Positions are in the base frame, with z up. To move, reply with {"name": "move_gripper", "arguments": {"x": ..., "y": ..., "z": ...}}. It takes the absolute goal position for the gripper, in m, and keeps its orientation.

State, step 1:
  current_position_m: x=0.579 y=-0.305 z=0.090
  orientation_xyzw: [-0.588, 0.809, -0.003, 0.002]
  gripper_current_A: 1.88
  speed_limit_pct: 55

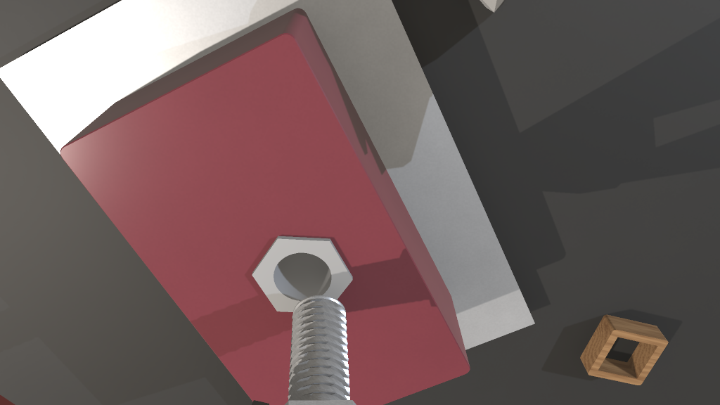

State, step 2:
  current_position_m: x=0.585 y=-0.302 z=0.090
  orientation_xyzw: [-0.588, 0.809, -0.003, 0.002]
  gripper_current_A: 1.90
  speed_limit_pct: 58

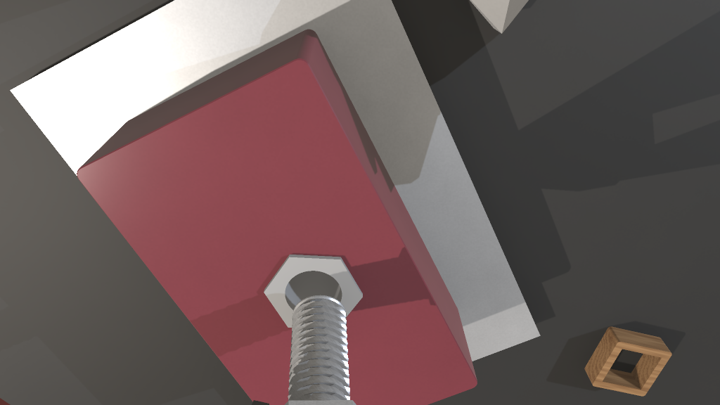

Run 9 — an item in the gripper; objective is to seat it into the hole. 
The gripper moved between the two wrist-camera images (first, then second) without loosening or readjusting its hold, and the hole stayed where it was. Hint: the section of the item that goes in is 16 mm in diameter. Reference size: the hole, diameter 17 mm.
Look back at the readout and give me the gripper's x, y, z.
x=0.585 y=-0.302 z=0.090

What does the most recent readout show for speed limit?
58%

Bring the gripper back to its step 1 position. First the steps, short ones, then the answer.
Now at x=0.585 y=-0.302 z=0.090
Move by x=-0.006 y=-0.003 z=0.000
x: 0.585 - 0.006 = 0.579
y: -0.302 - 0.003 = -0.305
z: 0.090 + 0.000 = 0.090
Answer: {"name": "move_gripper", "arguments": {"x": 0.579, "y": -0.305, "z": 0.090}}

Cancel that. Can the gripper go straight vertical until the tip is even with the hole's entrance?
{"name": "move_gripper", "arguments": {"x": 0.585, "y": -0.302, "z": 0.084}}
